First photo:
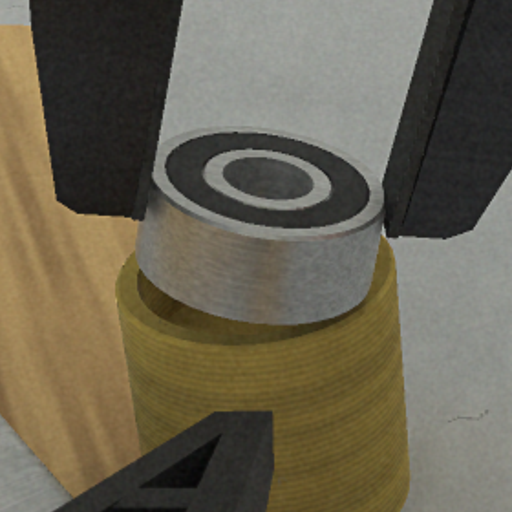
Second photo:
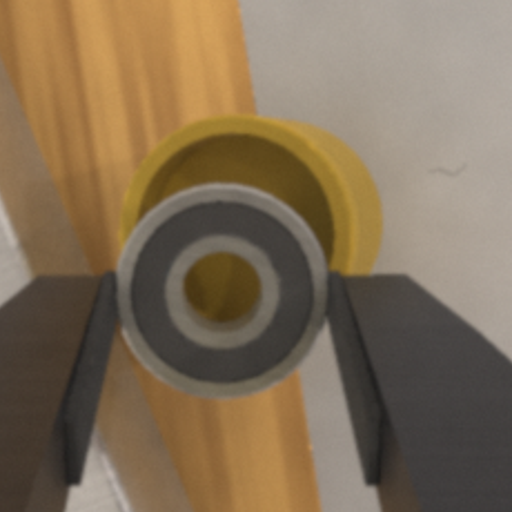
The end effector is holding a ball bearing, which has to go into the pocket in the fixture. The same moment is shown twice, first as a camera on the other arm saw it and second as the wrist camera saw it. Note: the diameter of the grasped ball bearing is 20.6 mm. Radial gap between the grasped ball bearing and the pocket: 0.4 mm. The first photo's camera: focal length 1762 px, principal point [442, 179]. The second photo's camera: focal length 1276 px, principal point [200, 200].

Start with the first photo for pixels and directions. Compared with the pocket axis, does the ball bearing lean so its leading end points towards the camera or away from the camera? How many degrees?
towards, 1°
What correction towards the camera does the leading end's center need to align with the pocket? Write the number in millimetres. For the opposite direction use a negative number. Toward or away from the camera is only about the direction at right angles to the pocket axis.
-4.8
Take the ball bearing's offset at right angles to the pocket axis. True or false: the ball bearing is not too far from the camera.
True
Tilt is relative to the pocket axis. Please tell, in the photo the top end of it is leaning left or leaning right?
right
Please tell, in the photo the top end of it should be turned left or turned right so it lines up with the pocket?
left
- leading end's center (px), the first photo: [254, 261]
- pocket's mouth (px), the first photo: [255, 268]
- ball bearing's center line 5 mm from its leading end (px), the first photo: [262, 210]
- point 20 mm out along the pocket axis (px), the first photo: [232, 67]
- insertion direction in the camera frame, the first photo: [0.05, 0.87, 0.49]
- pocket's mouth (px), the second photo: [233, 235]
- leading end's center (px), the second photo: [221, 284]
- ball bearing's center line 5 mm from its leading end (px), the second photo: [221, 289]
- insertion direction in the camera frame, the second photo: [0.26, -0.04, 0.97]
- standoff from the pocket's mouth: 3.6 mm
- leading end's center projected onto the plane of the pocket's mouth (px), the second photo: [230, 280]
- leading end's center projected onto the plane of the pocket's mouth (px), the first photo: [258, 296]
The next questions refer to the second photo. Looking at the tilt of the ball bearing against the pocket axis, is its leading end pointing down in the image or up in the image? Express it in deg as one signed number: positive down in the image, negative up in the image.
0
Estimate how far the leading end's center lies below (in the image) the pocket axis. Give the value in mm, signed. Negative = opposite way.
4.8
